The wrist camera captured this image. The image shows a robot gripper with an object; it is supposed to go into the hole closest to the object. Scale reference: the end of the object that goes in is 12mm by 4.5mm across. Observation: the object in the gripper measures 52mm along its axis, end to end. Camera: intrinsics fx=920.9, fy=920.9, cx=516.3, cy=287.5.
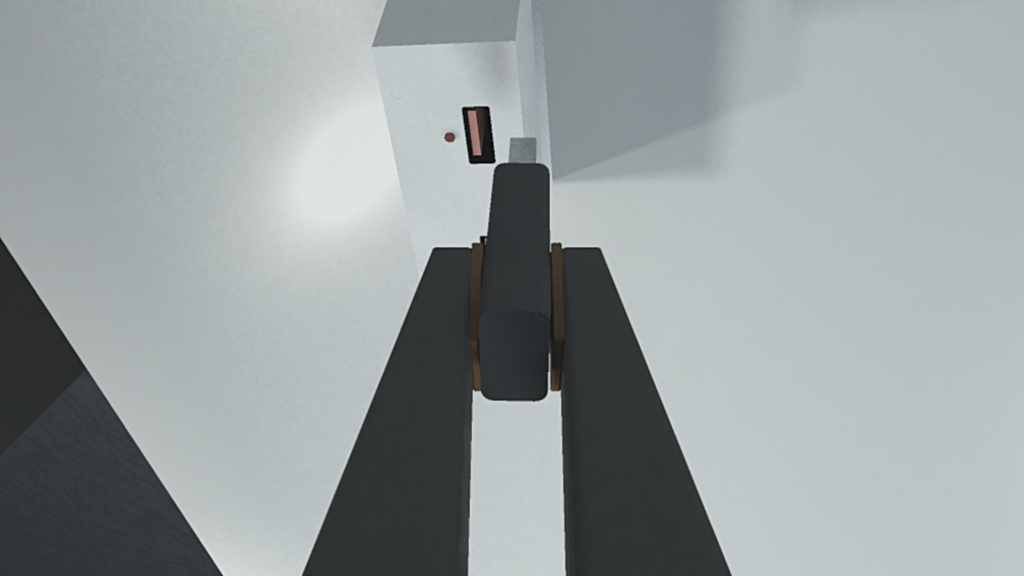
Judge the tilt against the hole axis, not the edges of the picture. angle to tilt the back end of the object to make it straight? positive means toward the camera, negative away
-10.1°
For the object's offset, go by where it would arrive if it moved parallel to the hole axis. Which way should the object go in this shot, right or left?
It should go left.
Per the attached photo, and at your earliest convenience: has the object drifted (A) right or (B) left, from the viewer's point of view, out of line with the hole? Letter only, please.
A
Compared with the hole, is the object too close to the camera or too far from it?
Too close
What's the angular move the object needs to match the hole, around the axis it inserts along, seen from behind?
4.1 degrees counterclockwise
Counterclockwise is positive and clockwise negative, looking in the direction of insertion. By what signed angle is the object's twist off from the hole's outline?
-4.1°
